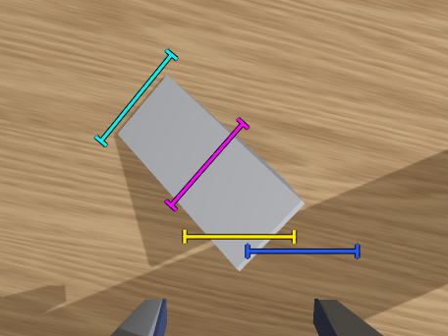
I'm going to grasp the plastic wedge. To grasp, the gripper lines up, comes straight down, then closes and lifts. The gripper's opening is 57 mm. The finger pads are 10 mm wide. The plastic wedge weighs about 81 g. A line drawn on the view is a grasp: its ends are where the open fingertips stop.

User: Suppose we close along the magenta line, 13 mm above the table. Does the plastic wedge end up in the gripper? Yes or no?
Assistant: Yes
